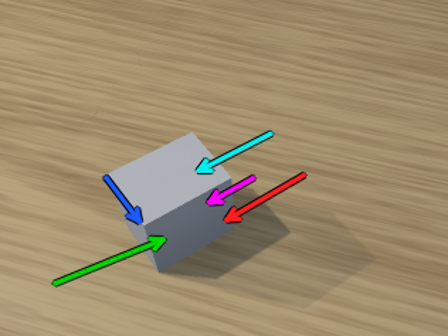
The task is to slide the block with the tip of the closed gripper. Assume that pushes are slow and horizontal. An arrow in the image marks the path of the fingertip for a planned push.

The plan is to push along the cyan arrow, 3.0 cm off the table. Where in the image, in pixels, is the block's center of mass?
[175, 203]

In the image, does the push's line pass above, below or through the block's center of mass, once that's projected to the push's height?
Through it

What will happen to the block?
It slides along with almost no turn.
